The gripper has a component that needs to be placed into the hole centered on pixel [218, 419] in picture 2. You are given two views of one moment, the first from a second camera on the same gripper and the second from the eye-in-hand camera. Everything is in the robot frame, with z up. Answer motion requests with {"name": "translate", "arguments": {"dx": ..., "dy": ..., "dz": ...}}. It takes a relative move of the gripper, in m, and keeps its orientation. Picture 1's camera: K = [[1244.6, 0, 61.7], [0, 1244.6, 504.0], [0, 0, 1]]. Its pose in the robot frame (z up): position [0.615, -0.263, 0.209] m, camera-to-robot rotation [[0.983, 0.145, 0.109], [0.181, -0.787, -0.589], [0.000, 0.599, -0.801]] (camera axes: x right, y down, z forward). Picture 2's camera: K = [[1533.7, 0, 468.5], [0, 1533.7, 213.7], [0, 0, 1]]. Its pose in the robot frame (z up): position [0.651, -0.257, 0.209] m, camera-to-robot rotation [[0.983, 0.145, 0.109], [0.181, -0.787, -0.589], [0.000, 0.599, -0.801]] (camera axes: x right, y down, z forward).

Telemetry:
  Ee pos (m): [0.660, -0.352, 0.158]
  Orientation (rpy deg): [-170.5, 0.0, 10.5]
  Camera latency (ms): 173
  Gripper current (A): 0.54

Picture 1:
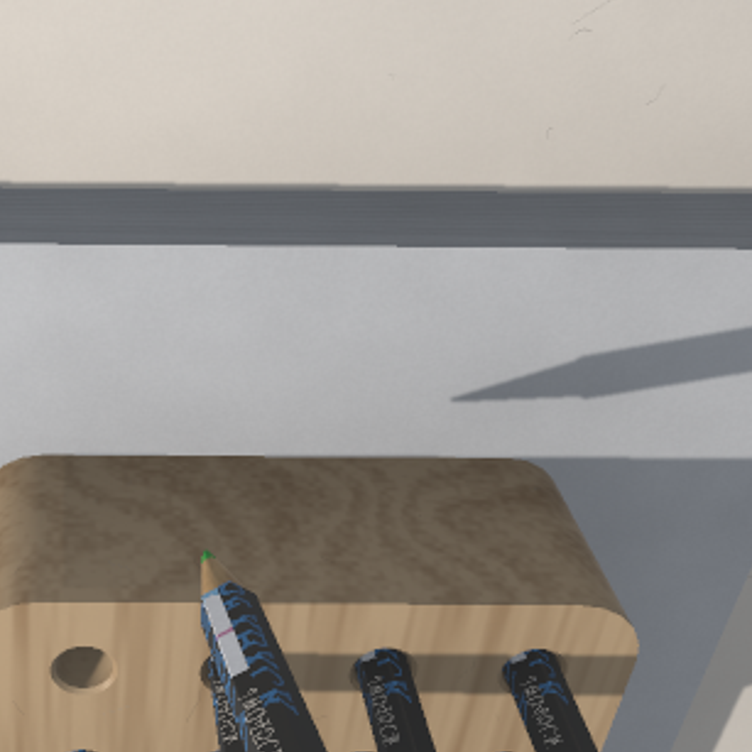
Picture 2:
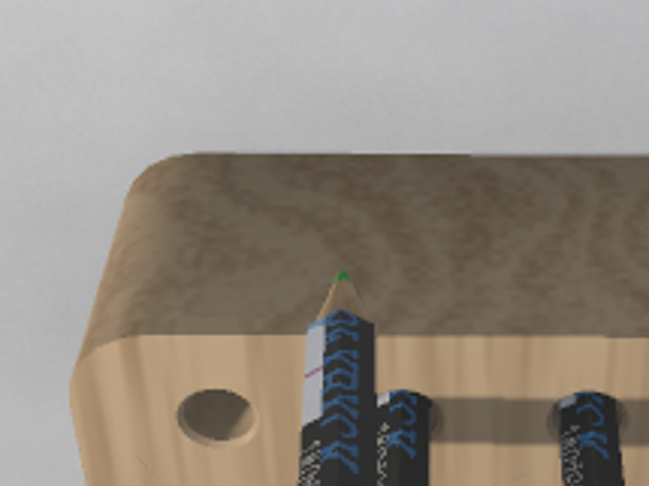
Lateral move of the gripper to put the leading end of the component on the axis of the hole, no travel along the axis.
{"name": "translate", "arguments": {"dx": -0.013, "dy": -0.029, "dz": 0.000}}
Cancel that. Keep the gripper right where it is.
{"name": "translate", "arguments": {"dx": 0.000, "dy": 0.000, "dz": 0.000}}
